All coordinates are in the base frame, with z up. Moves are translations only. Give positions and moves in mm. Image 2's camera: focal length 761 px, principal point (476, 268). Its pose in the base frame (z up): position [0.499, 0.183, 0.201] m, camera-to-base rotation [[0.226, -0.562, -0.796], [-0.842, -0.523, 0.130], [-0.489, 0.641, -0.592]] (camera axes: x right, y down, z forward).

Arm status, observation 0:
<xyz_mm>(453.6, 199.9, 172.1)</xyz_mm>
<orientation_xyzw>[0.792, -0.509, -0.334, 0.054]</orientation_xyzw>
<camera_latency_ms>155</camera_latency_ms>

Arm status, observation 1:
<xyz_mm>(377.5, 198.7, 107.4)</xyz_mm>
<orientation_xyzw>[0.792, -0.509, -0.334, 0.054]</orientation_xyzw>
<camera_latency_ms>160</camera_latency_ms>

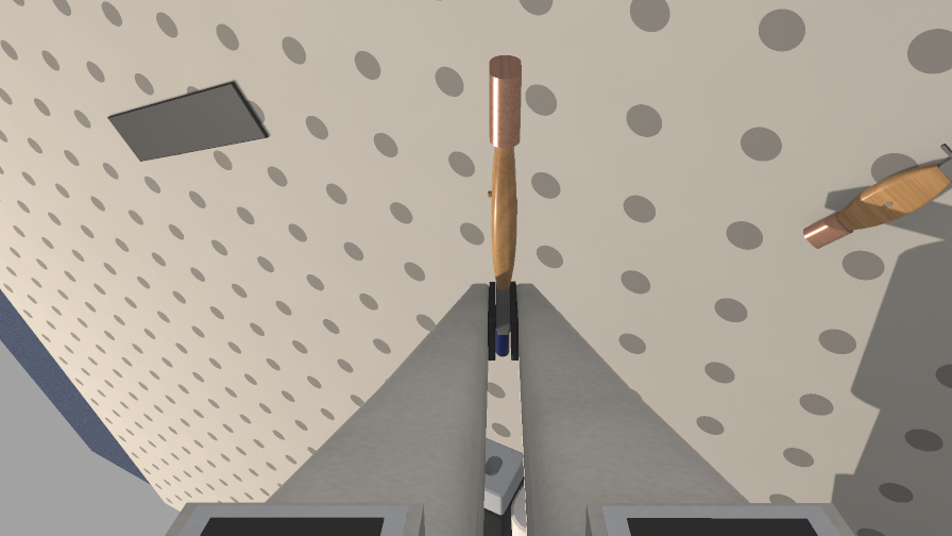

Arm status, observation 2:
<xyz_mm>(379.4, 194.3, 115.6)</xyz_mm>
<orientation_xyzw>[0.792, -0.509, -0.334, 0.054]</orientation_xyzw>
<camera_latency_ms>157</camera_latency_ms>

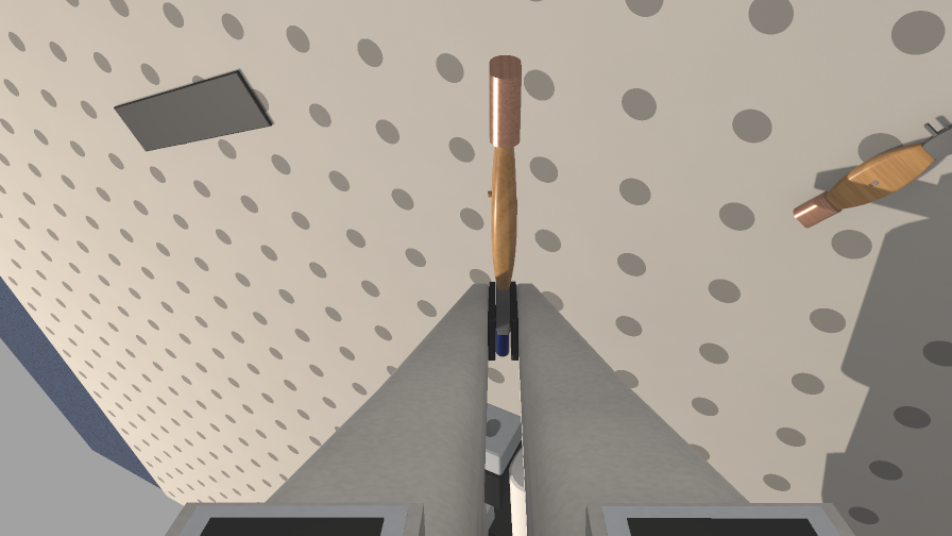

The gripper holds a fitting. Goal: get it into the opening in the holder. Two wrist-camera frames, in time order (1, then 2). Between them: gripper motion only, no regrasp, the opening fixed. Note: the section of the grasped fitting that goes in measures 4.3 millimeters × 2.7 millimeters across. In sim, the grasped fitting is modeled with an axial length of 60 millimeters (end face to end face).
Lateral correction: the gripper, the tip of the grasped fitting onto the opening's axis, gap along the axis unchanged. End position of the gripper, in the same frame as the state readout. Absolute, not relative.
(378.8, 196.2, 117.2)
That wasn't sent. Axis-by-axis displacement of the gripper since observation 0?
(-74.2, -5.6, -56.5)
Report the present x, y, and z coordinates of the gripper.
(379.4, 194.3, 115.6)
